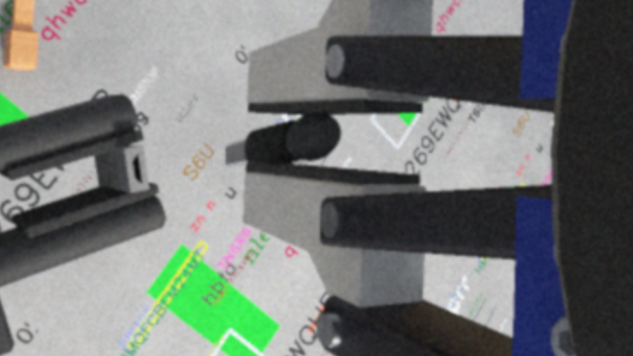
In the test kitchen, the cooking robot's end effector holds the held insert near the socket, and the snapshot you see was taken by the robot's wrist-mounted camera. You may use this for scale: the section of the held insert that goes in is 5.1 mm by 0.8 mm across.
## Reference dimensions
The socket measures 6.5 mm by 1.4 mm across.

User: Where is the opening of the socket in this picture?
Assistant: [137, 169]

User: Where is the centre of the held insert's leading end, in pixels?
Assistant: [226, 156]

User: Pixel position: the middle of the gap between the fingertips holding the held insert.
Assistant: [273, 138]

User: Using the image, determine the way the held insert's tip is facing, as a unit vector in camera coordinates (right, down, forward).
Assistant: [-0.49, 0.12, 0.86]

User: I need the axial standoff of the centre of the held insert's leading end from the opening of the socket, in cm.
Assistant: 1.76 cm

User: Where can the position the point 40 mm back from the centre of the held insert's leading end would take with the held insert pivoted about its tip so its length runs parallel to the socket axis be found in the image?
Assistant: [336, 165]

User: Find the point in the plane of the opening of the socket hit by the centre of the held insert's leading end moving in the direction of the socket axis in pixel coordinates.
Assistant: [192, 153]

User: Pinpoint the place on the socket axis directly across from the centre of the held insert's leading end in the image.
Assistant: [167, 173]

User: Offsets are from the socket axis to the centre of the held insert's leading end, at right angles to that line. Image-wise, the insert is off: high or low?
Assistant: High

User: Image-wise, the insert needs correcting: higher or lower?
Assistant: Lower

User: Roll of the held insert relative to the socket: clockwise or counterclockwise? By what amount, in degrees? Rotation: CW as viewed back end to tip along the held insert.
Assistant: clockwise, 11°

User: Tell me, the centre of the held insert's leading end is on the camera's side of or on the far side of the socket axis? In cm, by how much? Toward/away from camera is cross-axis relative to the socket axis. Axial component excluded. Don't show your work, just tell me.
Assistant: far side, 1.22 cm

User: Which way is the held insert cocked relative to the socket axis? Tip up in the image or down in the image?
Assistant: down

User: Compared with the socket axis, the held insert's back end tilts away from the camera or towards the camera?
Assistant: towards

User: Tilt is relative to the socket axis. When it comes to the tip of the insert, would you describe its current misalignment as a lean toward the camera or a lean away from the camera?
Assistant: Away
